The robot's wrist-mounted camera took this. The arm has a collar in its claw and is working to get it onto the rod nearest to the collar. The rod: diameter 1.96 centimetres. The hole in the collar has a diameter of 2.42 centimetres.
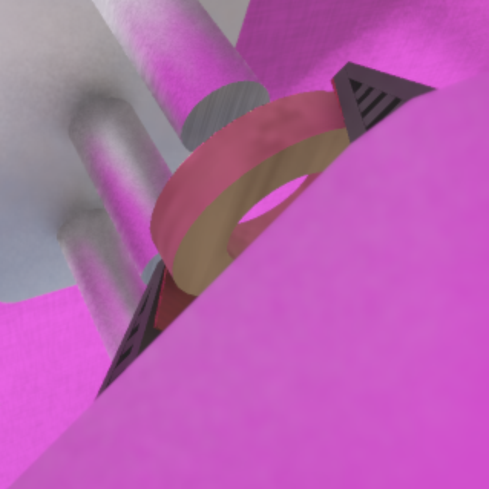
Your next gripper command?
It's lined up and straight, so guide it straight on.
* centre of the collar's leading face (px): (261, 181)
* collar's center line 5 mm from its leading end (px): (275, 202)
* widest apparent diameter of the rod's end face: 100 px
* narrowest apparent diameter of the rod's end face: 58 px
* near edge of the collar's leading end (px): (222, 126)
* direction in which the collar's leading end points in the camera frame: [-0.51, -0.72, 0.47]
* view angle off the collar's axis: 62°
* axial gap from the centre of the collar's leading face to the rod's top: 16 mm
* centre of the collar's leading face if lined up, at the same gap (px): (267, 178)
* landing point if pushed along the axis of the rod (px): (220, 122)
